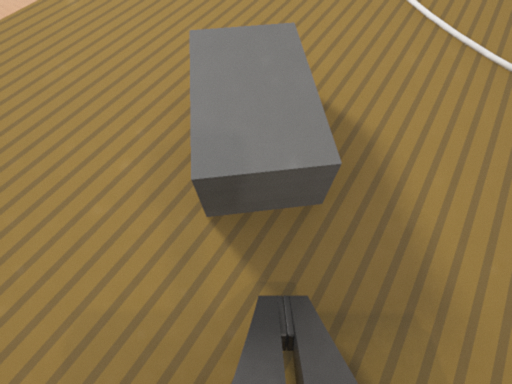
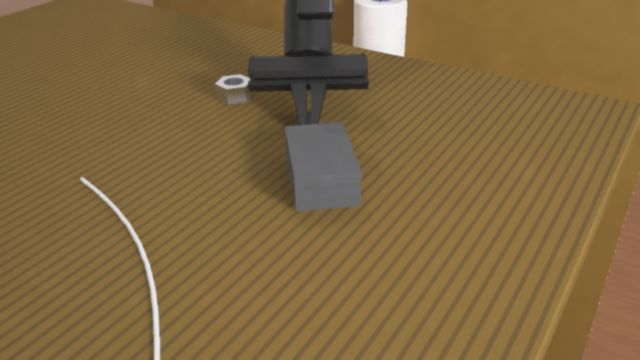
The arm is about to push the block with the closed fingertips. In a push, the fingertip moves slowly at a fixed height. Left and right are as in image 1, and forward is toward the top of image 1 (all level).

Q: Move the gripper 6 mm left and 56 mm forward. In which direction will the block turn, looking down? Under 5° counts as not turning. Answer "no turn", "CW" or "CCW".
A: no turn

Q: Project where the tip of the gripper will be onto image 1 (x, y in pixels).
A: [265, 179]
